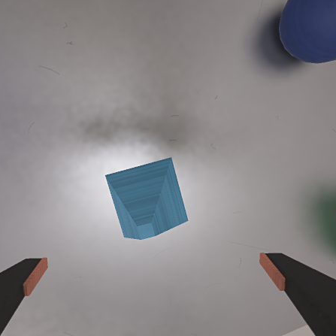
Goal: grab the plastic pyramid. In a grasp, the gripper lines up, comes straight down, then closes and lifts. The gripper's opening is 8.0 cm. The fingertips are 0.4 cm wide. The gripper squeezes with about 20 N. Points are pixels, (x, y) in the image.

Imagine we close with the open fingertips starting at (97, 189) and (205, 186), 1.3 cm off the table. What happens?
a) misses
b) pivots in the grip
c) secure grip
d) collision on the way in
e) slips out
c
